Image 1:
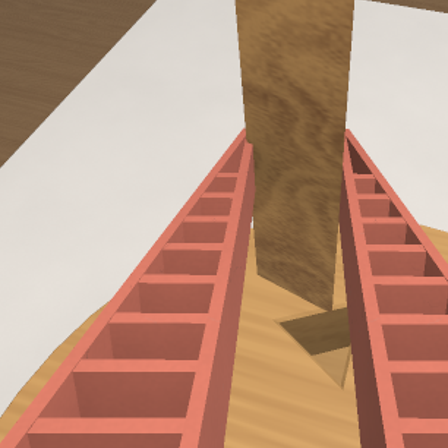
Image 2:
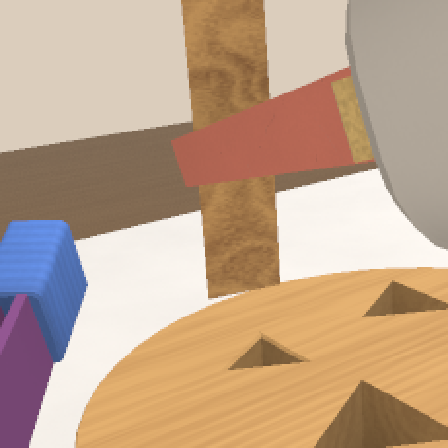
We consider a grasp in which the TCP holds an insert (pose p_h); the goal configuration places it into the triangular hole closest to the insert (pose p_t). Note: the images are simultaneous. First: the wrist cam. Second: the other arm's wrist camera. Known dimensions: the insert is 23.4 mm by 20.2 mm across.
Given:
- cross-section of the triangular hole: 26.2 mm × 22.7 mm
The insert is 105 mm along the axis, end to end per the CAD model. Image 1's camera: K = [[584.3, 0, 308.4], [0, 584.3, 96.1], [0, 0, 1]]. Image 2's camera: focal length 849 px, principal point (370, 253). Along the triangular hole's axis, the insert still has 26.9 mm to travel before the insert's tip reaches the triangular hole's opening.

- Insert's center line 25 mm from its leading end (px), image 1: (306, 218)
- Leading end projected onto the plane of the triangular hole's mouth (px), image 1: (304, 324)

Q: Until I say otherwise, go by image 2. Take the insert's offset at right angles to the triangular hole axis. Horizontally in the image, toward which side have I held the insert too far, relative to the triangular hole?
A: The left.

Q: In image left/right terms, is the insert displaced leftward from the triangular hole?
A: Yes

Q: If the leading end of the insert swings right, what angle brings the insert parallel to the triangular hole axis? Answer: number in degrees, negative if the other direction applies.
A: 0
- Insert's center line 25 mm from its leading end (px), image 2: (232, 209)
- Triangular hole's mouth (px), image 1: (326, 334)

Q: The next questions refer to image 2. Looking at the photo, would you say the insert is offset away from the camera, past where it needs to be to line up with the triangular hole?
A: No

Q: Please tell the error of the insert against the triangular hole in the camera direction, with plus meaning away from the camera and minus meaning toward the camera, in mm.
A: -3 mm
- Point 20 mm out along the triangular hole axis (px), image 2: (260, 299)
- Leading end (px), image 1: (306, 274)
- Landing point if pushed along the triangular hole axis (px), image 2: (244, 360)
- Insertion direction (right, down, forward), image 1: [-0.02, 0.76, 0.65]
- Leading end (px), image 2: (238, 284)

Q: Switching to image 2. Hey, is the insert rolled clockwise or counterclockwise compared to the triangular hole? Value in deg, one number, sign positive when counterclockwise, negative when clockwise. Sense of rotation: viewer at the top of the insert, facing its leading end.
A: +16

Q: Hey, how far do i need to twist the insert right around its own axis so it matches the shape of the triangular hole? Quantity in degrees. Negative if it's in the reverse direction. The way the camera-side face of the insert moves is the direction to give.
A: -16

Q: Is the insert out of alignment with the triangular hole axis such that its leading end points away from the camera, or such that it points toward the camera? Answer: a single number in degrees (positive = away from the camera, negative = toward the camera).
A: +1
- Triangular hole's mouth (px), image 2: (264, 354)
